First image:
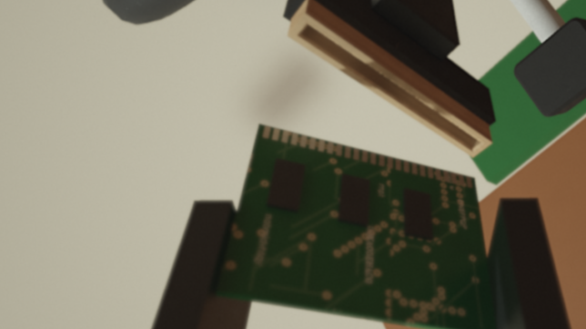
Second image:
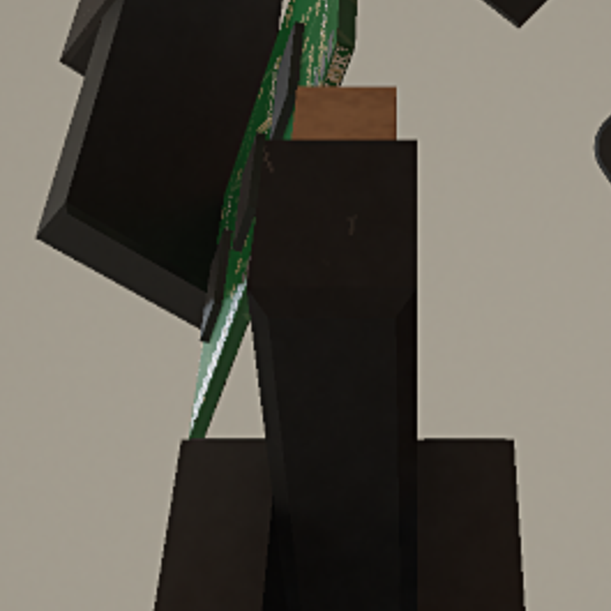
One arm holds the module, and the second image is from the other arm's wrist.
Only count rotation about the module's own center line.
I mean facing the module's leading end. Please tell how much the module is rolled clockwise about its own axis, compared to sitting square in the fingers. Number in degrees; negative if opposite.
-20.0
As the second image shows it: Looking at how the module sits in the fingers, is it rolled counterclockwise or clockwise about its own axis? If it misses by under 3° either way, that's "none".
counterclockwise
